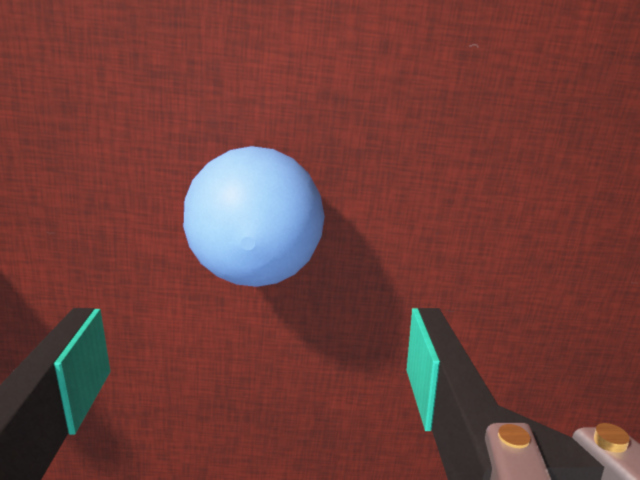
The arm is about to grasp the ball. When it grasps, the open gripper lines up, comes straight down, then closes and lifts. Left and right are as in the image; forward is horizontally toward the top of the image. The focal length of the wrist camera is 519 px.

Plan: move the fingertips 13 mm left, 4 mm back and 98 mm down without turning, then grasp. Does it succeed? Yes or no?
No

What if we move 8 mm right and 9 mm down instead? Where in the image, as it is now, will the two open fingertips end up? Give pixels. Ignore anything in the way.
(152, 319) and (434, 318)

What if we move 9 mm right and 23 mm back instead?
(155, 419) and (437, 417)
